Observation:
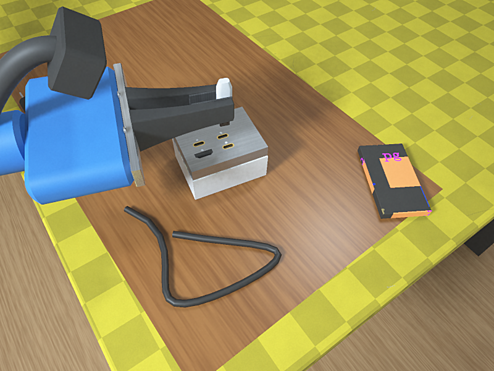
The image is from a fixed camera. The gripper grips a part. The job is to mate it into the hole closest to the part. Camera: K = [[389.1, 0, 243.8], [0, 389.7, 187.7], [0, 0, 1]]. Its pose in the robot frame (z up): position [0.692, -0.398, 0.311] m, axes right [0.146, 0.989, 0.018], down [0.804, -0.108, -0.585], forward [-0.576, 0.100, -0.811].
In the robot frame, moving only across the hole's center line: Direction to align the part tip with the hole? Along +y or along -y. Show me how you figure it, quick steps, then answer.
Move right ≈ 2.5 mm, along [0.10, 0.99, 0.00]
Move to the far side ≈ 1.0 mm, along [-0.99, 0.10, 0.00]
y: 2.5 × 0.99 + 1.0 × 0.1 = 2.6 mm
Final answer: +y

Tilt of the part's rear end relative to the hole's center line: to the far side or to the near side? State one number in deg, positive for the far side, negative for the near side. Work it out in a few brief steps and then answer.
If it were straight, the part would be seen about 45° from end-on
It's seen about 42° from end-on
Its rear end leans 45 - 42 = 3° to the near side, so its bottom points to the far side
Final answer: -3

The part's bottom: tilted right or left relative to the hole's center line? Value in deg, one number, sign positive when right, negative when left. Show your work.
Bottom at [224, 124]
30 mm back along its center line: [224, 97]
If it were straight, that would be at [223, 95]
The difference has a component of 0.4 px right
At about 1.38 px/mm, that's 0.4 / 1.38 = 0.3 mm
Its rear end leans asin(0.3 / 30) = 1° that way, so its bottom points left
Final answer: -1

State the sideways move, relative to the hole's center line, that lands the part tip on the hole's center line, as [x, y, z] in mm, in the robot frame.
[-0.7, 2.5, 0.0]

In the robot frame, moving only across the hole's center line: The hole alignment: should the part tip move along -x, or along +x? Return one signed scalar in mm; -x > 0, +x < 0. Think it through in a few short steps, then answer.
Move right ≈ 2.5 mm, along [0.10, 0.99, 0.00]
Move to the far side ≈ 1.0 mm, along [-0.99, 0.10, 0.00]
x: 2.5 × 0.1 + 1.0 × -0.99 = -0.7 mm
Final answer: 0.7

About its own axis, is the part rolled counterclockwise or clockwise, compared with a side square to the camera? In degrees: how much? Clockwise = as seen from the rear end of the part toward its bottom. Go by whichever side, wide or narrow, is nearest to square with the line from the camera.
Unclear from this view: probably between 1 degree counterclockwise and 33 degrees counterclockwise. I'd look again from closer, or from another side.

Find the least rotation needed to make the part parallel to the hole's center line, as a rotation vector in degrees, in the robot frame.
[0, -3, 0]
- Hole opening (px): [228, 146]
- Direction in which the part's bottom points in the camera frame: [-0.03, 0.54, 0.84]
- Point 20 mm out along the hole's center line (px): [227, 129]
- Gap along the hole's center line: 26.2 mm
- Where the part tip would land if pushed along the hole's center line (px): [225, 147]
